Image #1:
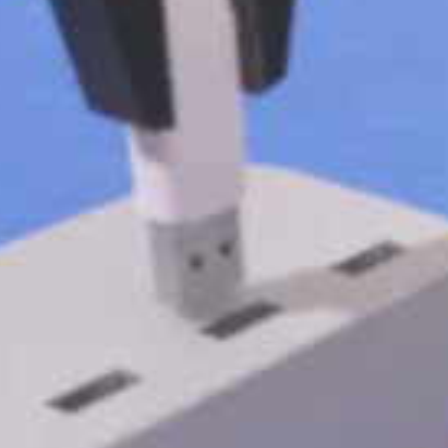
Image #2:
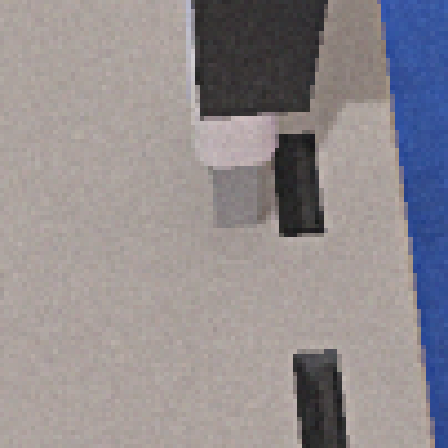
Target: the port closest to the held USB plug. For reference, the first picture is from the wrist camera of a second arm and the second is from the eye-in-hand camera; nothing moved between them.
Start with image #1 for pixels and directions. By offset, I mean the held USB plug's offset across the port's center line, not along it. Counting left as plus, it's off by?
4.8 mm
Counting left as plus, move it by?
-4.8 mm
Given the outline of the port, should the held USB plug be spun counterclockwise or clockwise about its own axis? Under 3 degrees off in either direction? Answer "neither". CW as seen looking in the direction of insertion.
neither
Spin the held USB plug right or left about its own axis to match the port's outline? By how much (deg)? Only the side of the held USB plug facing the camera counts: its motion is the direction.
0 degrees
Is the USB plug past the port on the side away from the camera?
Yes
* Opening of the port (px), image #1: (242, 320)
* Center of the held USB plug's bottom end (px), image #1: (201, 291)
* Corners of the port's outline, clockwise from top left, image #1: (194, 331), (260, 299), (288, 309), (222, 341)
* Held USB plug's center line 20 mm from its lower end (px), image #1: (188, 146)
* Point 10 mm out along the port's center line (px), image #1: (236, 249)
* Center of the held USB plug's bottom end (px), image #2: (232, 177)
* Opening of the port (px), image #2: (297, 184)
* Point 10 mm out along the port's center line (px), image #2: (300, 126)
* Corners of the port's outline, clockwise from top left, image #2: (270, 135), (314, 132), (325, 234), (280, 237)
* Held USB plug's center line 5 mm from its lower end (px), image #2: (232, 148)
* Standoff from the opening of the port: 2.1 mm
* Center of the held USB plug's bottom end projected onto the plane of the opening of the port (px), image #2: (232, 189)
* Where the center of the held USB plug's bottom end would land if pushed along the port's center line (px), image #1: (202, 306)
